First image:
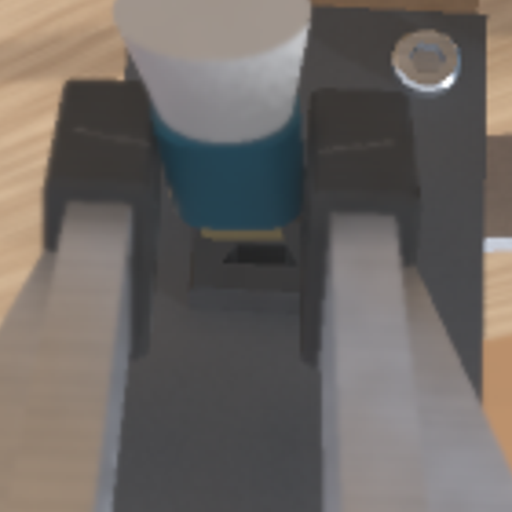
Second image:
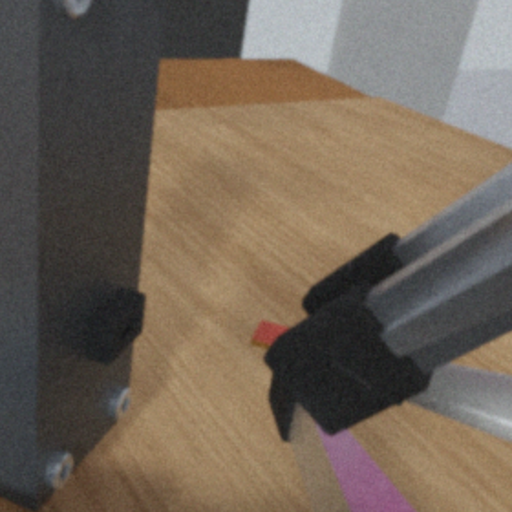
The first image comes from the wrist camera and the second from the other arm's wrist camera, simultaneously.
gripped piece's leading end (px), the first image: (243, 230)
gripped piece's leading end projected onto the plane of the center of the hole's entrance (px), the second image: (136, 298)
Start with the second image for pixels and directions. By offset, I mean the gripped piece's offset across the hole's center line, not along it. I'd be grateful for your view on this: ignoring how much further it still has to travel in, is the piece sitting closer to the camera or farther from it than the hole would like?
closer
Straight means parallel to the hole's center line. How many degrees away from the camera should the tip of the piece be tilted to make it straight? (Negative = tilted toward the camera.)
5°
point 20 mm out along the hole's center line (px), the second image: (252, 368)
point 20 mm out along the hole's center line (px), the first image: (268, 168)
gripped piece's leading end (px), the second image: (255, 333)
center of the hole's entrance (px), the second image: (129, 329)
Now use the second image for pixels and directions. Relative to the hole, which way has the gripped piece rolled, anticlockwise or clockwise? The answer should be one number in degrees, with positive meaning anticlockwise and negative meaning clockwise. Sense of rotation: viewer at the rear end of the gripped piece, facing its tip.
1
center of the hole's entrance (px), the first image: (261, 254)
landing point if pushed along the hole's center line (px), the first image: (238, 306)
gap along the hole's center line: 19.0 mm
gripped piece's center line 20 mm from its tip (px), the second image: (400, 375)
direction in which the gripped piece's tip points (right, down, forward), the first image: [0.09, 0.38, 0.92]
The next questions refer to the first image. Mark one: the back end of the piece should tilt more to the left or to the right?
right
